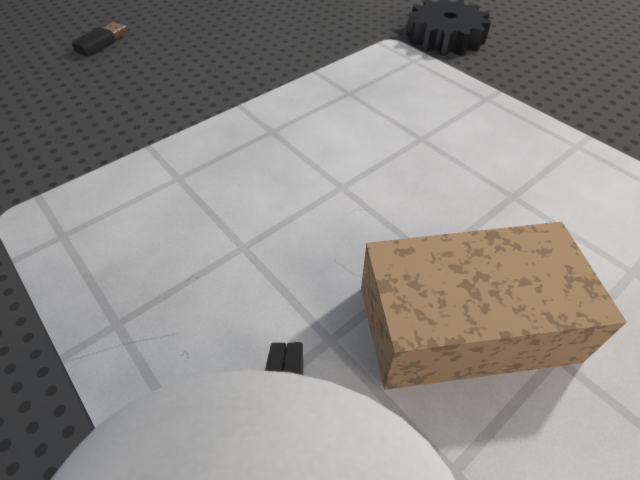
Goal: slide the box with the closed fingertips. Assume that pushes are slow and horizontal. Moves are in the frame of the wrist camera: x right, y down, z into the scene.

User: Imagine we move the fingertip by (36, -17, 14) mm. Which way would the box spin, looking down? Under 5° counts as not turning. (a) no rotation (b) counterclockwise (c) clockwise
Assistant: c
